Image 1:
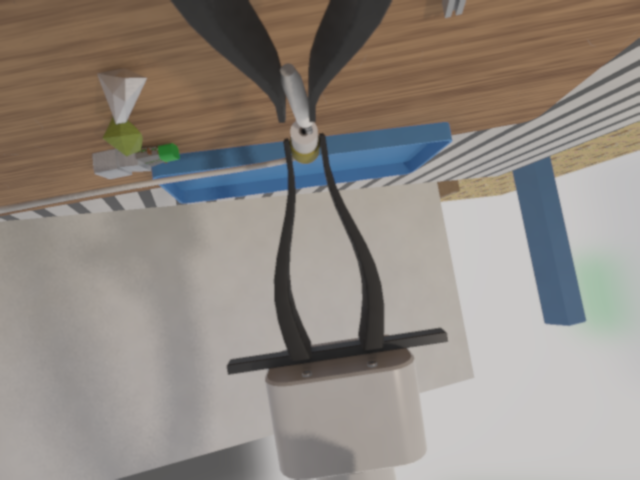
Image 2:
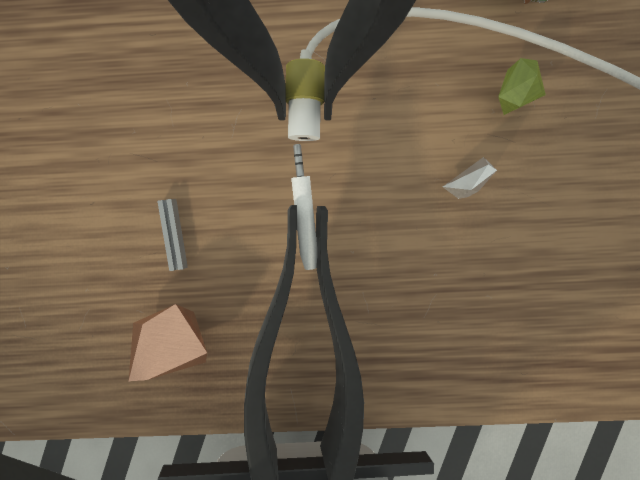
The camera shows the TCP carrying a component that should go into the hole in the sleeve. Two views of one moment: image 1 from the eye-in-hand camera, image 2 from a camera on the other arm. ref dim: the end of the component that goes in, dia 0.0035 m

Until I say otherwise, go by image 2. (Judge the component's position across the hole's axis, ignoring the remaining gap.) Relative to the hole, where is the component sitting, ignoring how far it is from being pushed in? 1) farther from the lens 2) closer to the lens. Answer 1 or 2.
2

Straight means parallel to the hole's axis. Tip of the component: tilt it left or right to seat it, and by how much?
Right by 8°

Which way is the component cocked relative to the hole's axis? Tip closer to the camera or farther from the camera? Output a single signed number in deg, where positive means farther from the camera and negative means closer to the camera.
-4

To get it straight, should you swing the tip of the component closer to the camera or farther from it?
farther

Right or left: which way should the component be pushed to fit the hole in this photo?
It should be pushed to the right.
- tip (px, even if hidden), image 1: (310, 131)
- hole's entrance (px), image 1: (304, 131)
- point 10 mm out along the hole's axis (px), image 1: (303, 123)
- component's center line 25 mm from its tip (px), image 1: (301, 108)
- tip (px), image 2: (296, 144)
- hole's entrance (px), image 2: (303, 138)
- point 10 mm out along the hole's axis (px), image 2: (303, 161)
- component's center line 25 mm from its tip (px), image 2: (303, 202)
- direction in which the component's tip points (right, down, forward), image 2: [-0.11, -0.98, -0.14]
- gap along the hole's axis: 3 mm
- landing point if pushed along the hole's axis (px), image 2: (297, 137)
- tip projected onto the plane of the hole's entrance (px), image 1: (310, 133)
